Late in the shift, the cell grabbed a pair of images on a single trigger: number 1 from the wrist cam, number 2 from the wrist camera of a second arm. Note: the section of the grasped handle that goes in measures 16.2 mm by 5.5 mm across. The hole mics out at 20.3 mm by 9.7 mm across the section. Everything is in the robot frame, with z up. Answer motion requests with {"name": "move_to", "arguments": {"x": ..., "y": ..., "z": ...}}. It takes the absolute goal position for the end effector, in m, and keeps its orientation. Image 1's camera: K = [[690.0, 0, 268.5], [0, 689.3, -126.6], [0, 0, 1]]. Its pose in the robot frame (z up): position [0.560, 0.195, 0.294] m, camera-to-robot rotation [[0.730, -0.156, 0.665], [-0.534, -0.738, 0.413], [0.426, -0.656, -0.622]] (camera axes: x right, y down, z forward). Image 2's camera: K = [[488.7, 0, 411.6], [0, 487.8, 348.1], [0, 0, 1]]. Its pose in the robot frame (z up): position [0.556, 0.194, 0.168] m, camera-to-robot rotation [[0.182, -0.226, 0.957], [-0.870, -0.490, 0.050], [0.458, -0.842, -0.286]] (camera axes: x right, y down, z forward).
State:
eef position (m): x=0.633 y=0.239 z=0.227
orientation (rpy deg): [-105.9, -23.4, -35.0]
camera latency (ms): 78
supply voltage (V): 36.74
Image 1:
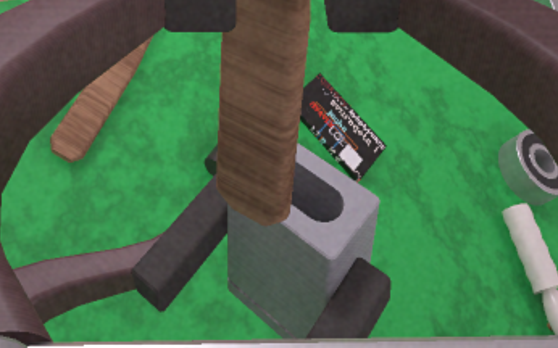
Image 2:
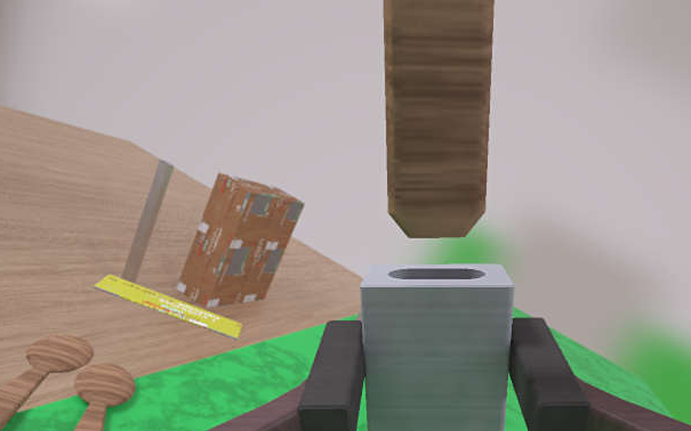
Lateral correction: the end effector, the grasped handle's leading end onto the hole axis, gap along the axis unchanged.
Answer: {"name": "move_to", "arguments": {"x": 0.650, "y": 0.242, "z": 0.228}}

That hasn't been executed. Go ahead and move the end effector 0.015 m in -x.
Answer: {"name": "move_to", "arguments": {"x": 0.618, "y": 0.239, "z": 0.227}}
